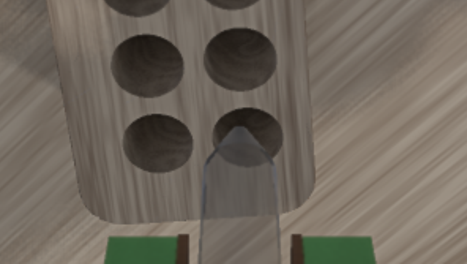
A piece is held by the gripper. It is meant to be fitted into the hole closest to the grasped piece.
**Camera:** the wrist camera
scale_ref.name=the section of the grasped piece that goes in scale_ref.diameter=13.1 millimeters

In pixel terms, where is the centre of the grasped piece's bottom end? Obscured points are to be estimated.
[239, 133]

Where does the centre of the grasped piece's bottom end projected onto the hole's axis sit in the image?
[240, 128]

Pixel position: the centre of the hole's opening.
[240, 59]

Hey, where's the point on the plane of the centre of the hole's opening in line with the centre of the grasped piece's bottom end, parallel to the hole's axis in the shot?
[239, 64]

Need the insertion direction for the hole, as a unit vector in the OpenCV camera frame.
[0.00, -0.36, 0.93]

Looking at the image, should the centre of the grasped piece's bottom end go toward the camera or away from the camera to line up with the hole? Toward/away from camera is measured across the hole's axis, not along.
toward

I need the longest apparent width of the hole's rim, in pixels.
74

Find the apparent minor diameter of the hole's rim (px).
64

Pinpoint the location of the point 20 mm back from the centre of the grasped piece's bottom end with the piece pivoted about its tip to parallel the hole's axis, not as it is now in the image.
[239, 204]

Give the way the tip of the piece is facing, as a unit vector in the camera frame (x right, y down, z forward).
[0.00, -0.37, 0.93]

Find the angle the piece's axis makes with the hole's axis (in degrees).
0.1
